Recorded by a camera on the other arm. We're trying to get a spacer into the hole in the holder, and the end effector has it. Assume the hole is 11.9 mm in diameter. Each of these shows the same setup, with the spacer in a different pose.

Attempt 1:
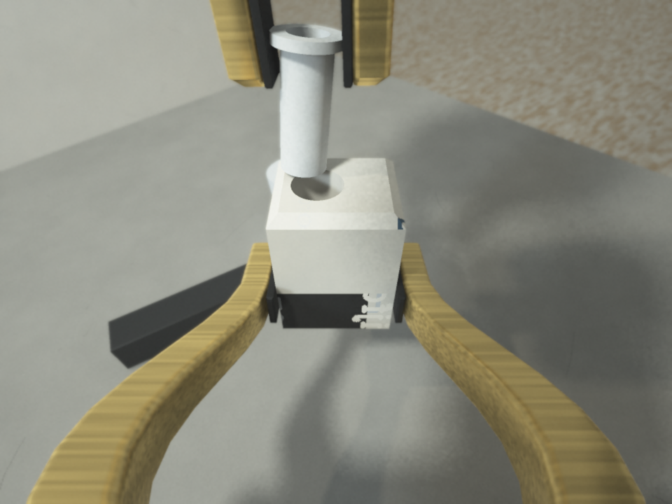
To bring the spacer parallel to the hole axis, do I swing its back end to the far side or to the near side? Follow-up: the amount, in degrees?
4° to the near side
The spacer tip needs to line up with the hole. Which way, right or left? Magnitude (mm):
2.9 mm right
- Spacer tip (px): [303, 165]
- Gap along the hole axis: 0.7 mm

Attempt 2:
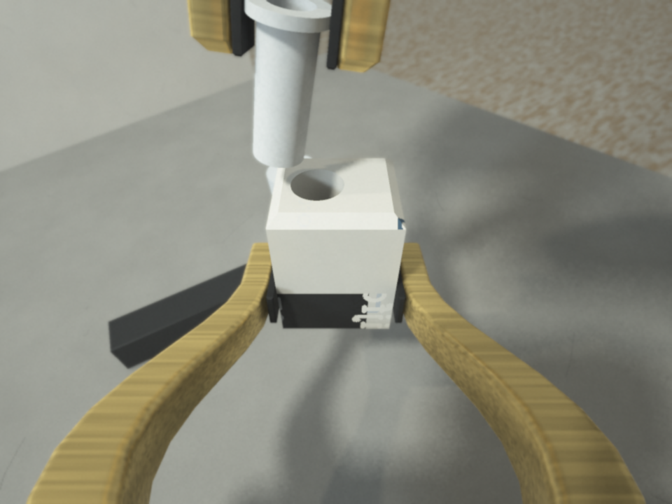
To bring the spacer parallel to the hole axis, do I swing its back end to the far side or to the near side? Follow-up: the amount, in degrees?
2° to the far side
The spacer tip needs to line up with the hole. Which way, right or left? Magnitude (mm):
7.7 mm right
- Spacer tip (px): [278, 153]
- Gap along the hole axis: 7.5 mm

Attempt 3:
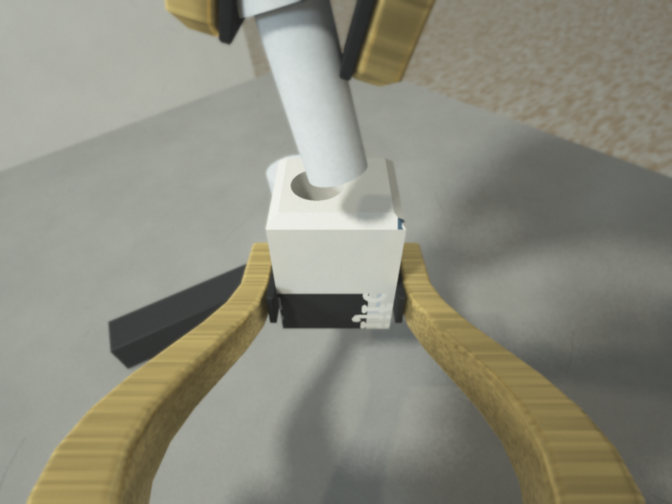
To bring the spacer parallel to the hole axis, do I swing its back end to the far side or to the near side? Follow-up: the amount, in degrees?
9° to the near side
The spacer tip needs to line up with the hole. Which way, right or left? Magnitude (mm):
4.0 mm left
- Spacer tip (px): [337, 171]
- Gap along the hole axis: 12.5 mm

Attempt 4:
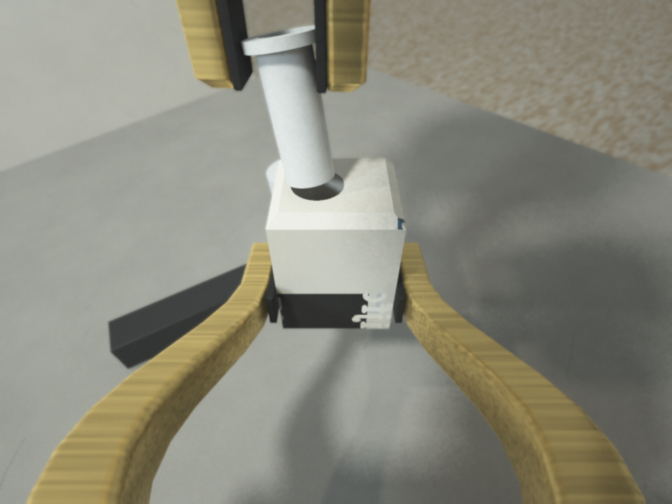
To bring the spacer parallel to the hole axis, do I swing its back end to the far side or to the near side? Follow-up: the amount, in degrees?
11° to the near side
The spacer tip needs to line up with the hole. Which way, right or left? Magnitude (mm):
1.4 mm right
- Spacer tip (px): [310, 177]
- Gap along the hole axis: 2.3 mm

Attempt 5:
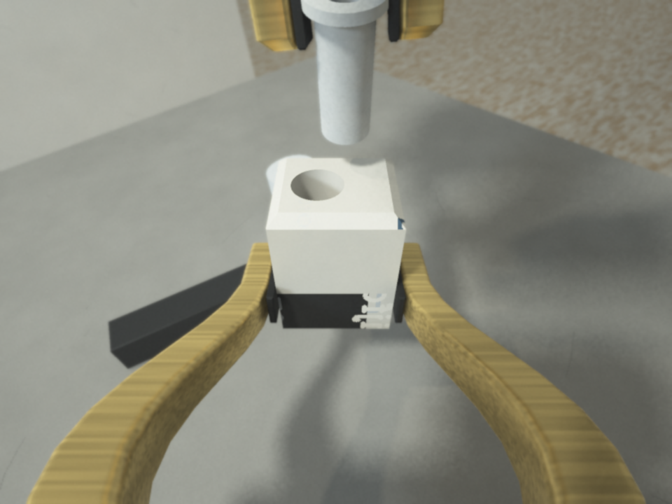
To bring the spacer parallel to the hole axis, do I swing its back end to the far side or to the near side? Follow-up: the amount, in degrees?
14° to the far side
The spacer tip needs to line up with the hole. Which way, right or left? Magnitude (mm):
6.3 mm left
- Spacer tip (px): [345, 127]
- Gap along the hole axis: 9.4 mm

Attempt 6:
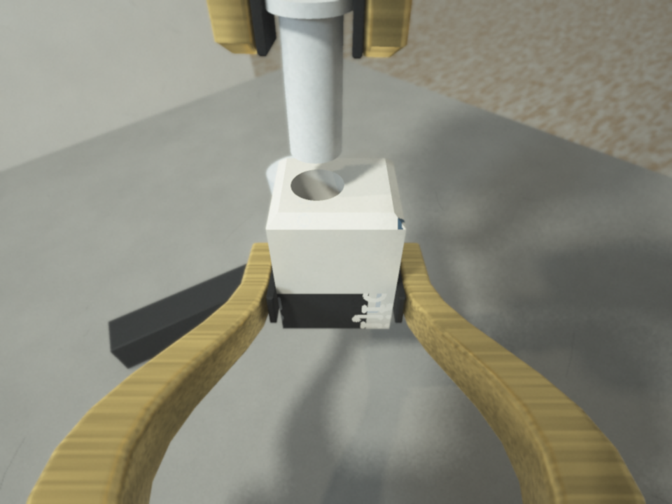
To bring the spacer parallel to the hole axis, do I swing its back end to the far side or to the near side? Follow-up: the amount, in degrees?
0°
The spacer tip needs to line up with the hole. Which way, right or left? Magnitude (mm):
0.1 mm left
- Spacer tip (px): [316, 149]
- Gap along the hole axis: 8.6 mm

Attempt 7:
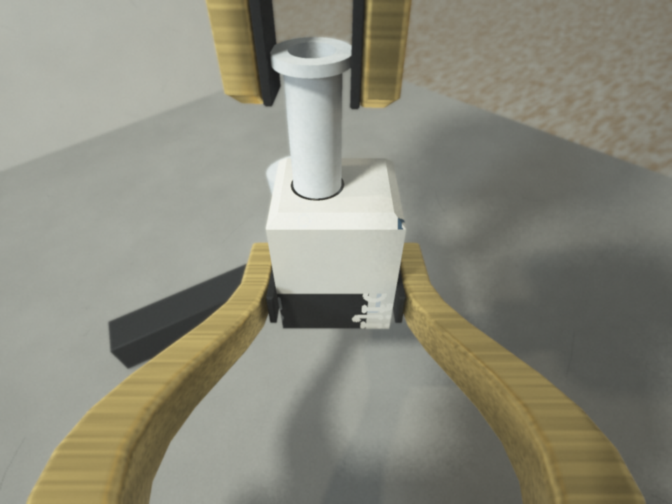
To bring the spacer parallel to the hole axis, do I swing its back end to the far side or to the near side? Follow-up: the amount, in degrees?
0°
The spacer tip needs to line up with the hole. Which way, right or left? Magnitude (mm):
0.0 mm
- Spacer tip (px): [317, 183]
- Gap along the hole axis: 0.2 mm

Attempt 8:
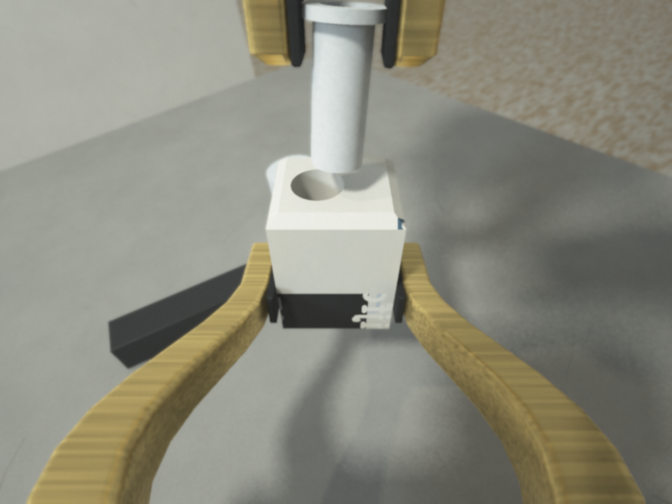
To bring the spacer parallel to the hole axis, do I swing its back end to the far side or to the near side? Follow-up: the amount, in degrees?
8° to the near side
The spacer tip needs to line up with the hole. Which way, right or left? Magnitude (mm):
4.2 mm left
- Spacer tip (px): [336, 161]
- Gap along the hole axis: 6.6 mm
